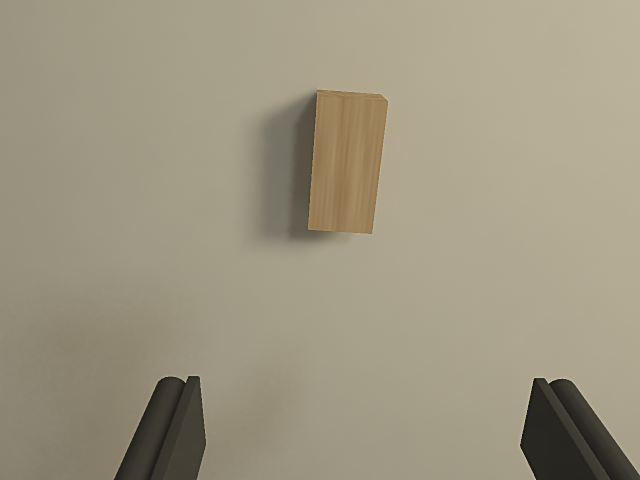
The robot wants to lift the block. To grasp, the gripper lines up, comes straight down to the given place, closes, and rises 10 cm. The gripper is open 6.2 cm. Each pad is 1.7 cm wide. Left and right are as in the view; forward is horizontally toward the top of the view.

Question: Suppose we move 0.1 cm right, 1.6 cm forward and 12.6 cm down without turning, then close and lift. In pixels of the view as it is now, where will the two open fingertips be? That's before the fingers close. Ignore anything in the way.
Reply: (267, 165) and (419, 167)

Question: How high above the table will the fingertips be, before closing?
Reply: 1.8 cm

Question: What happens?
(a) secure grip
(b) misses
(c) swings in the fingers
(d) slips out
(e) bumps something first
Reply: a
